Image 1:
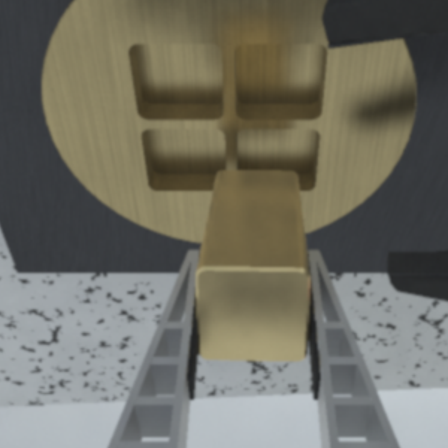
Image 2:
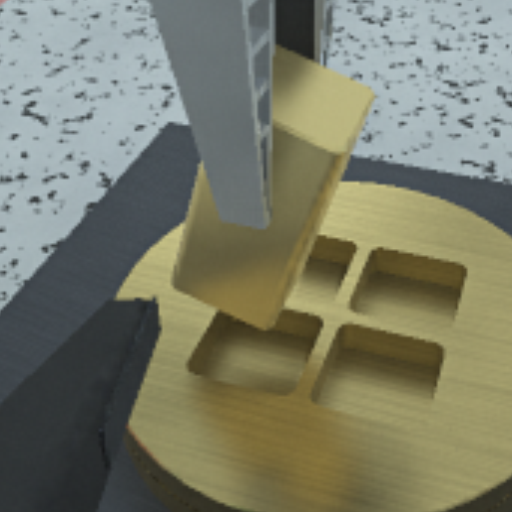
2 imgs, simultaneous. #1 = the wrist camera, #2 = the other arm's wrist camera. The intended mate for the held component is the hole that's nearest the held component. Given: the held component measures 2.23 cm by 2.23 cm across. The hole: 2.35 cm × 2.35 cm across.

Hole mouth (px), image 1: (277, 161)
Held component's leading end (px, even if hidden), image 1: (256, 206)
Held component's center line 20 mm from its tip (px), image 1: (255, 245)
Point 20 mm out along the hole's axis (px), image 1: (280, 211)
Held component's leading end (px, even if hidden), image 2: (239, 275)
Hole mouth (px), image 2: (256, 343)
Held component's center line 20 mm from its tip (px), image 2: (262, 206)
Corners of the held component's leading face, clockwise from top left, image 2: (213, 224), (302, 265), (267, 331), (170, 286)
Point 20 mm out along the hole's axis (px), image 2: (251, 273)
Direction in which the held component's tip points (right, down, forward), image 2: [-0.30, 0.67, 0.68]
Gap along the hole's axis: 13 mm
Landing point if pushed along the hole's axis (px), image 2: (243, 318)
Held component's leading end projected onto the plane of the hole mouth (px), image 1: (256, 175)
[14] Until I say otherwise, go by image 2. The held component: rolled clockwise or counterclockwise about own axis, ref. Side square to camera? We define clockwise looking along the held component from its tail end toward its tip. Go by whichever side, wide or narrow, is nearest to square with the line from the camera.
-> Clockwise
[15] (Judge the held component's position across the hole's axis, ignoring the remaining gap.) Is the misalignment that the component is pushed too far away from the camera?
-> Yes
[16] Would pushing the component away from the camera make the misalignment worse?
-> Yes
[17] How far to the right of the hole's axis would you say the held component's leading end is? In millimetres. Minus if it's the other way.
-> -2
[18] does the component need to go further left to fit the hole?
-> no
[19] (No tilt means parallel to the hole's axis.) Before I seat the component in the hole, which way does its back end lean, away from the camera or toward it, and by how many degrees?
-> Toward the camera, by 6 degrees.
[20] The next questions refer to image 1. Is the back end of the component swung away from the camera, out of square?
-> No
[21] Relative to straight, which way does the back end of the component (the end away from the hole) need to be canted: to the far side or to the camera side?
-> Far side
